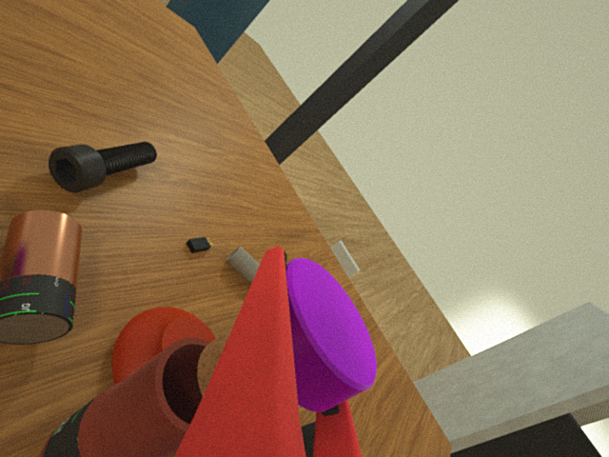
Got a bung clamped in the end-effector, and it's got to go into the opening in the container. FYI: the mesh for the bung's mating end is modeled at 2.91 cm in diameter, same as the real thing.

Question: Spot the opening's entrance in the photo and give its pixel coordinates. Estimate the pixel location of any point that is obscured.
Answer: [198, 382]

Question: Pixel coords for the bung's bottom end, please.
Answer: [231, 380]

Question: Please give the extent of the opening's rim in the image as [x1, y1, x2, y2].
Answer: [162, 344, 230, 425]

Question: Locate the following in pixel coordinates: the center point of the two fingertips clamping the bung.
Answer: [304, 304]

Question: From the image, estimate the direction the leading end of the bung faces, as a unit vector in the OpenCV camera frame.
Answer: [-0.77, 0.57, 0.31]

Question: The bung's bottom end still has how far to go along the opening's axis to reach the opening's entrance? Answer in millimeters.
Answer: 21 mm

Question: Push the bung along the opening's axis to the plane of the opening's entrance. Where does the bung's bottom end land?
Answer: [192, 403]

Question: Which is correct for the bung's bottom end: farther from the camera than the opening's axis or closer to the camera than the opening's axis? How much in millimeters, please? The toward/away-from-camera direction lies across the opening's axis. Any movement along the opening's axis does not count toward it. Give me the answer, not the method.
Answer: 6 mm closer

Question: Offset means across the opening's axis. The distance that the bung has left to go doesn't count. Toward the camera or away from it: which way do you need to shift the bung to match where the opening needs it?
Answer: Away

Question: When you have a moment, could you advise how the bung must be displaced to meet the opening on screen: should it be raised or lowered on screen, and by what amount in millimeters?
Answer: Raised, 5 mm

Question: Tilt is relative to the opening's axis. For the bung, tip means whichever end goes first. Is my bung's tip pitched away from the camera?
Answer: No.

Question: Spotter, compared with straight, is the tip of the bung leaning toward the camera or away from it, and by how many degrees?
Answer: Toward the camera, 5°
